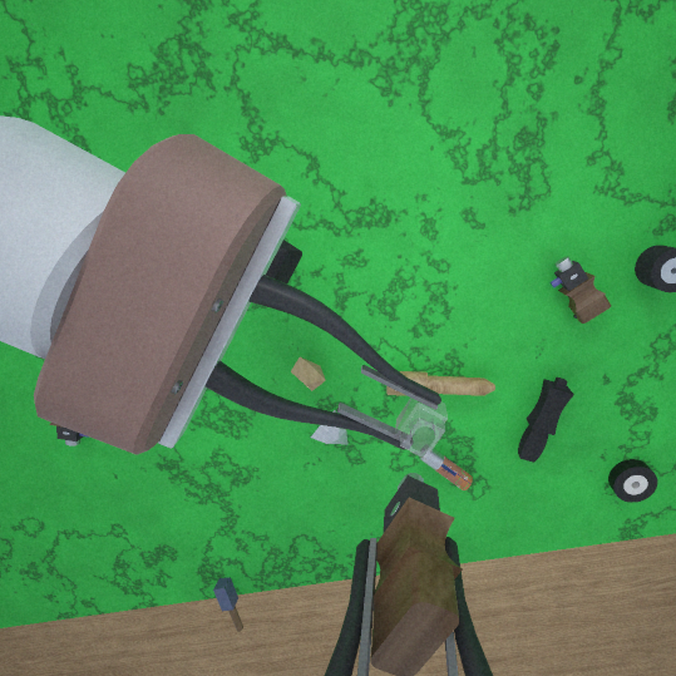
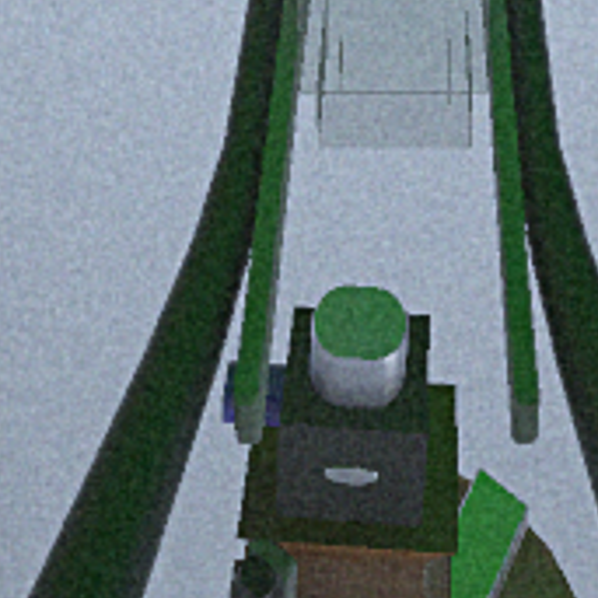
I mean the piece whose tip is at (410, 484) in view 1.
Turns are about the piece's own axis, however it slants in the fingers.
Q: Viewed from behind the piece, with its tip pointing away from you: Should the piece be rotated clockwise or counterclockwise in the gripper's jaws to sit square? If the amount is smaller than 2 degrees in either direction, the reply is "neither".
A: counterclockwise

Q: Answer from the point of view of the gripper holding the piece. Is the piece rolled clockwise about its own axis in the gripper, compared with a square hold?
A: yes

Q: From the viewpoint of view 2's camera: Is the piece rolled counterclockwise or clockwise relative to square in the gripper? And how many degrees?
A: counterclockwise, 31.0 degrees

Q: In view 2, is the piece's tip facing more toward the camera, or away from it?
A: toward
